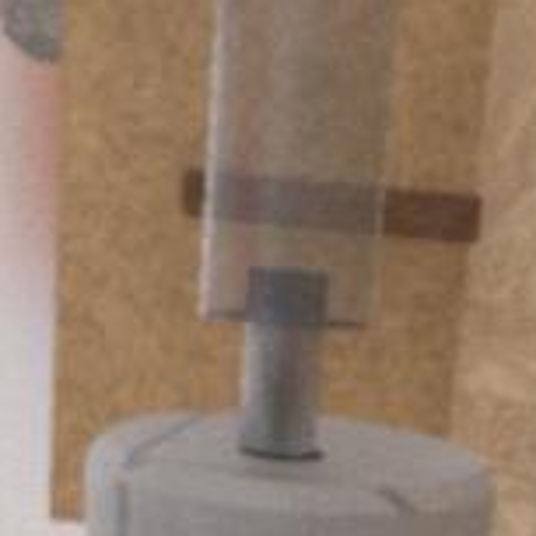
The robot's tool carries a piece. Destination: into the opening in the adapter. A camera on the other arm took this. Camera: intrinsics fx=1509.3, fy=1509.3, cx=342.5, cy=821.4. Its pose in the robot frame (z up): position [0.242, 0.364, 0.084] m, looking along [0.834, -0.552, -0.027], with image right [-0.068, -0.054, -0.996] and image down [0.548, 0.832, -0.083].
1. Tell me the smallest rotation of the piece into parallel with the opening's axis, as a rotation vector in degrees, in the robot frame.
[0, 0, -2]
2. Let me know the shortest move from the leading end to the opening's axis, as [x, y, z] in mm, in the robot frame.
[2.9, -4.6, -0.2]
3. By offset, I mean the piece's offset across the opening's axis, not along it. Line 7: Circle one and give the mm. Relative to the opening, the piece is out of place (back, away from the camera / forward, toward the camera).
Forward, toward the camera, 5.4 mm
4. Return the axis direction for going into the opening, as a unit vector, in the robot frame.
[0.85, 0.53, 0.00]
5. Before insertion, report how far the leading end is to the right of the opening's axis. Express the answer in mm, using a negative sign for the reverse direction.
-0.4
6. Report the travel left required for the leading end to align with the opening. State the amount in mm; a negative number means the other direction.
-0.4
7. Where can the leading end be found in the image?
(276, 448)
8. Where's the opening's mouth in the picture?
(281, 452)
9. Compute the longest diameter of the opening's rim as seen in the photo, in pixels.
80
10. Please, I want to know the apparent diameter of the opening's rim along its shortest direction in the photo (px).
15
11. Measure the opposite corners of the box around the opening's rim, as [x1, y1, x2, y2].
[242, 444, 321, 460]
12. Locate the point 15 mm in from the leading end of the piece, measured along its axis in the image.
(293, 208)
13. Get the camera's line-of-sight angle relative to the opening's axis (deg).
79.2
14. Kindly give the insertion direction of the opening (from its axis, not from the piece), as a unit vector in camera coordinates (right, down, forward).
[-0.08, 0.91, 0.41]
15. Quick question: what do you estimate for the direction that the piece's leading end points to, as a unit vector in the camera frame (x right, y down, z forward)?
[-0.09, 0.92, 0.38]
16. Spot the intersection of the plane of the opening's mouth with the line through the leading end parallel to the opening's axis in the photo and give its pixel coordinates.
(275, 467)
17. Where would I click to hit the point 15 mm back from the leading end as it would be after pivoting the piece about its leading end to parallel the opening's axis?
(292, 208)
